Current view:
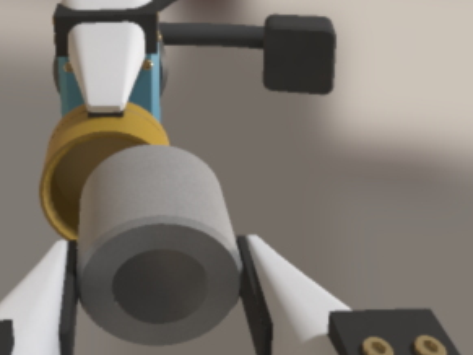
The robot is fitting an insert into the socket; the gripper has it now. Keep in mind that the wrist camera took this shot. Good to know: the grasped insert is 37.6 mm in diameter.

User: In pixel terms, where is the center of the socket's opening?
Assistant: (108, 193)

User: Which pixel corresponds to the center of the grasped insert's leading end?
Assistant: (151, 204)

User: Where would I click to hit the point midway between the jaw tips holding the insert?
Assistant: (156, 257)

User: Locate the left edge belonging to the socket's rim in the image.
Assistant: (49, 195)

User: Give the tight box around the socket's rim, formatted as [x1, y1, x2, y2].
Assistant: [49, 141, 166, 243]

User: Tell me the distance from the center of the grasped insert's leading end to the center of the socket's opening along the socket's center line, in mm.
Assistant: 29 mm

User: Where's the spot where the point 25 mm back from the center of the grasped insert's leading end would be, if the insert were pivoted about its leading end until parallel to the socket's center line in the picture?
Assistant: (158, 276)

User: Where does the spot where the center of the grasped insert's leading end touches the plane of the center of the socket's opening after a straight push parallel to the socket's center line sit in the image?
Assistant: (145, 146)

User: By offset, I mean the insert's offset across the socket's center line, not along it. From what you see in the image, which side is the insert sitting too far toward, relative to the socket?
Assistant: The right

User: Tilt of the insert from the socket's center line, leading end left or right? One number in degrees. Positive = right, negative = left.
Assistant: -1

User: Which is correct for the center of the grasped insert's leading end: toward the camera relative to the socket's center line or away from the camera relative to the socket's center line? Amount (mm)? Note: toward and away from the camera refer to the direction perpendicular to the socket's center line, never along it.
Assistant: toward, 16 mm

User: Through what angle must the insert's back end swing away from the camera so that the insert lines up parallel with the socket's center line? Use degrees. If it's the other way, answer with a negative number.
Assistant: -6

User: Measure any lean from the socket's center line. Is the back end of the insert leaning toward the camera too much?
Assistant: No

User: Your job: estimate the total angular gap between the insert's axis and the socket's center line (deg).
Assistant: 6°
